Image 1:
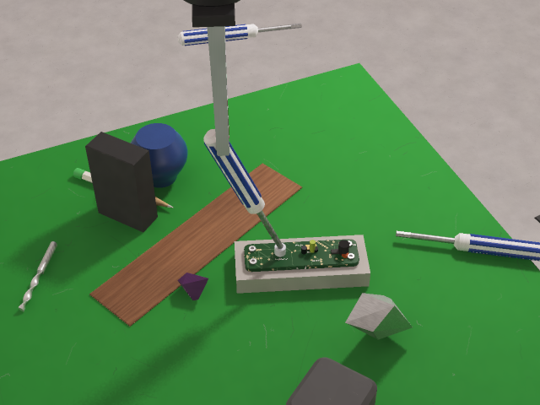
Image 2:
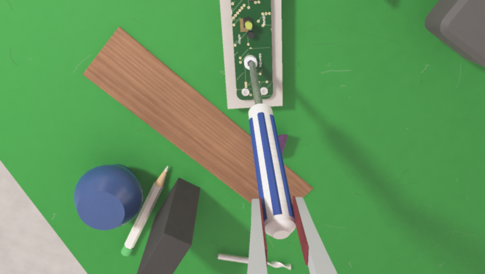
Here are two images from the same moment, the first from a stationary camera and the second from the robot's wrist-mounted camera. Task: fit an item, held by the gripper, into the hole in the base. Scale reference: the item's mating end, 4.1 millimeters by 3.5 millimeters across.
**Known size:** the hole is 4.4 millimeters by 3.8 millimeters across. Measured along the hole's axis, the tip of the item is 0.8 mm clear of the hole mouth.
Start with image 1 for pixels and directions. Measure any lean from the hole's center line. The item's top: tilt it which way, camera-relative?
Away from the camera.
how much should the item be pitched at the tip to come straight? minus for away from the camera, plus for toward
+4°
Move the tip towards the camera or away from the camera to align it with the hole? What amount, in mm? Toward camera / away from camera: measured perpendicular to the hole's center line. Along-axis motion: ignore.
0.6 mm away
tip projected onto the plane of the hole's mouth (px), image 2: (251, 63)
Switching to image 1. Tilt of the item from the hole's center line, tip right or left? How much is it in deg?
21° right
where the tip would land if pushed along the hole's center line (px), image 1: (280, 247)
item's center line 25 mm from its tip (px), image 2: (256, 90)
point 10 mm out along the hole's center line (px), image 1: (280, 236)
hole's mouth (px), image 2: (250, 63)
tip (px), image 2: (251, 63)
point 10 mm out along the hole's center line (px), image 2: (251, 67)
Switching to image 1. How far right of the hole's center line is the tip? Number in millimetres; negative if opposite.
+0.2
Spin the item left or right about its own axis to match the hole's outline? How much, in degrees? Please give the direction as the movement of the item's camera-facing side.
Unclear from this view: probably between 8° left and 26° right. A closer look or another angle would help.
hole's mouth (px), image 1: (280, 246)
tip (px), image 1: (280, 246)
